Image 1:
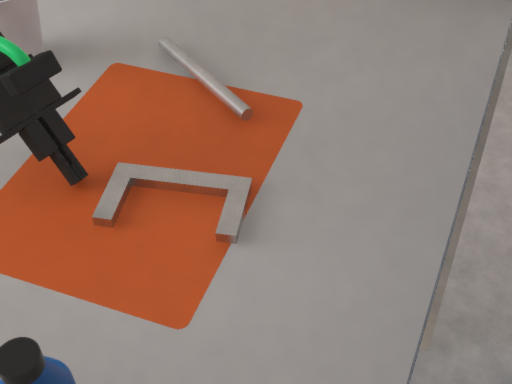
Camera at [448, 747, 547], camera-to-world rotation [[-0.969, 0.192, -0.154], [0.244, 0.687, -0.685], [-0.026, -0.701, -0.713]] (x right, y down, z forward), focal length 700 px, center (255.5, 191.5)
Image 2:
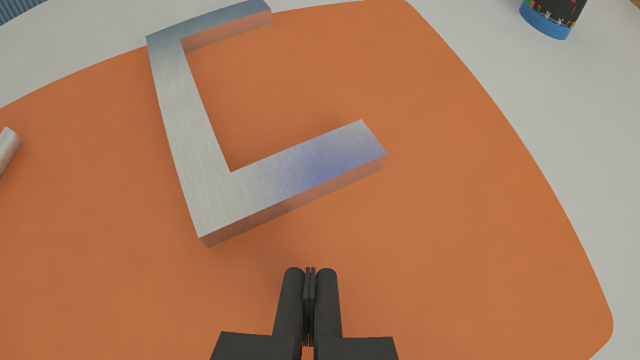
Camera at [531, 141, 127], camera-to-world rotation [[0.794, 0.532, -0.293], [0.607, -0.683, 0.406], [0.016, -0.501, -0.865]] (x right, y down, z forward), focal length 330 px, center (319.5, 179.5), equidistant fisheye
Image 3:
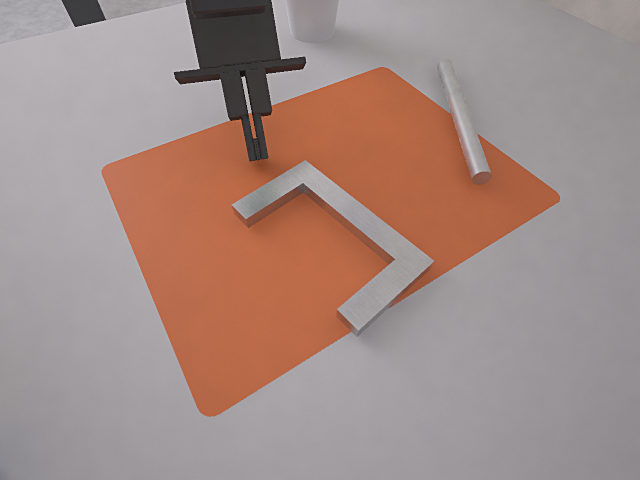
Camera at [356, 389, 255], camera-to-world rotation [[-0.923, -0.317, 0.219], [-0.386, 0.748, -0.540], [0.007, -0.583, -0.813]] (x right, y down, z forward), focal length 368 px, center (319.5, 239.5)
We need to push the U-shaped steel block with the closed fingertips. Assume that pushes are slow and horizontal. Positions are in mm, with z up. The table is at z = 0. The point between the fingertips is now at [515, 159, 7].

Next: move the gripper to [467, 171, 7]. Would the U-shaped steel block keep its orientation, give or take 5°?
Yes

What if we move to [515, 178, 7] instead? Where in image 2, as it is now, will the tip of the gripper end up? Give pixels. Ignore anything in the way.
[341, 251]

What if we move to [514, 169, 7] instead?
[323, 267]
